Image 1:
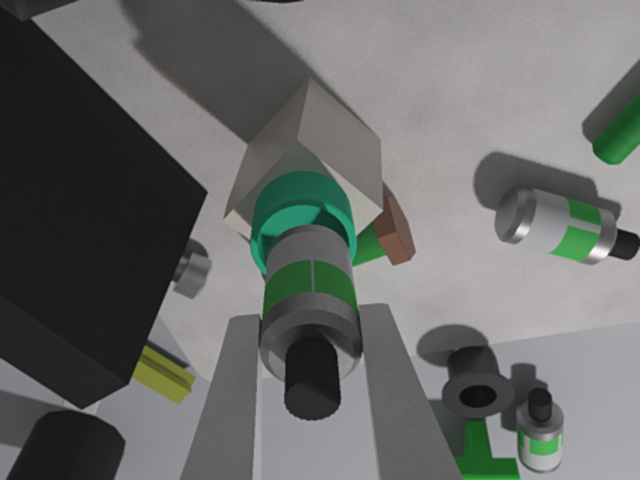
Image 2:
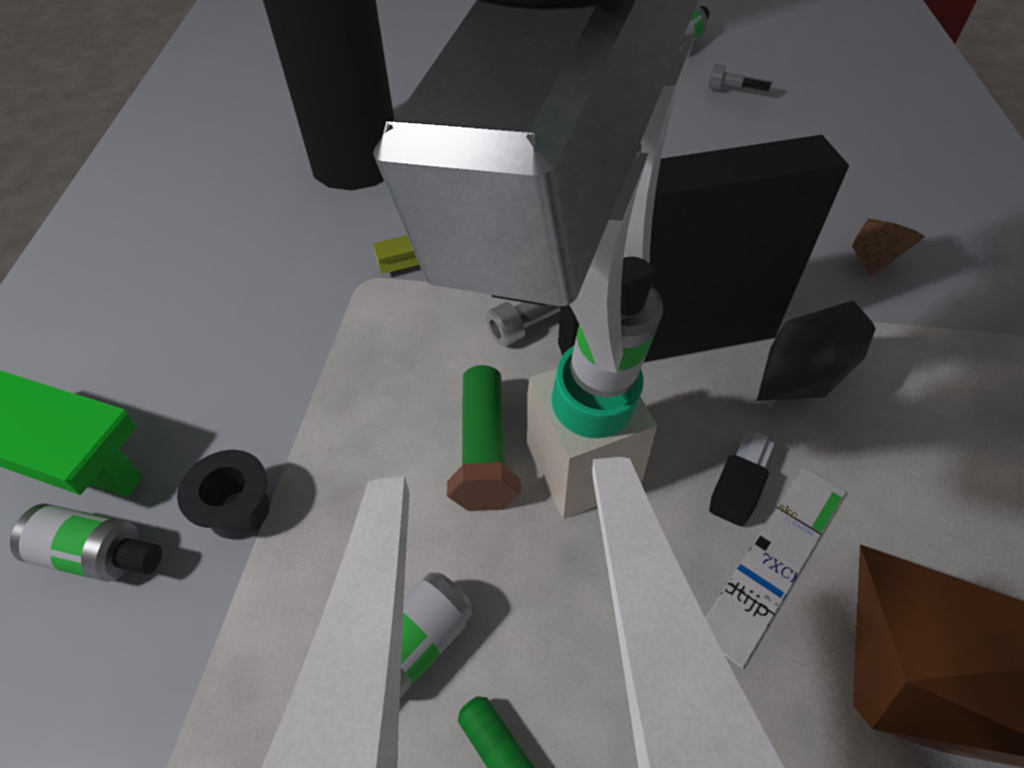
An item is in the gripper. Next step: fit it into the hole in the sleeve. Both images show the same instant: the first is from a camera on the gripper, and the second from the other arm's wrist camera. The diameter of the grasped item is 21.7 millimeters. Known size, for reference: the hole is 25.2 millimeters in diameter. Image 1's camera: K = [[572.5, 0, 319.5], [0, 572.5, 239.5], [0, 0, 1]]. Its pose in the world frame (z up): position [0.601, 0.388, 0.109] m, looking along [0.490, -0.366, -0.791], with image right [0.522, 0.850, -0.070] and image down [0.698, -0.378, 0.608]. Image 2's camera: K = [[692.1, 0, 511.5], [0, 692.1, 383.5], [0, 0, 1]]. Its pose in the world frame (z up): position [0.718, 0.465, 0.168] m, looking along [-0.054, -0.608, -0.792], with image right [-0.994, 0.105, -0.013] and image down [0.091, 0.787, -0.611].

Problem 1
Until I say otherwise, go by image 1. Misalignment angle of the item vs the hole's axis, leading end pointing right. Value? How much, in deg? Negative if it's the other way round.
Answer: 0.0
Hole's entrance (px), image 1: (303, 246)
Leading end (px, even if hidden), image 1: (308, 256)
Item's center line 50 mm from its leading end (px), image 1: (312, 399)
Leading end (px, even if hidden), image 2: (603, 370)
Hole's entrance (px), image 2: (600, 376)
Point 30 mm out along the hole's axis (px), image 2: (616, 325)
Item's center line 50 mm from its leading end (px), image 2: (633, 273)
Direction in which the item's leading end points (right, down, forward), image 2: [-0.05, 0.49, 0.87]
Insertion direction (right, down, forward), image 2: [-0.05, 0.49, 0.87]
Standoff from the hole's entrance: 6.1 mm
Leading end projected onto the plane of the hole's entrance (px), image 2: (600, 380)
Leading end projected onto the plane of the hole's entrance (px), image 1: (308, 244)

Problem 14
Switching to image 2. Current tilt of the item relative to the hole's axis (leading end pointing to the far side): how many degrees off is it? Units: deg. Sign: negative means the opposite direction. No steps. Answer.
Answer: 0.0
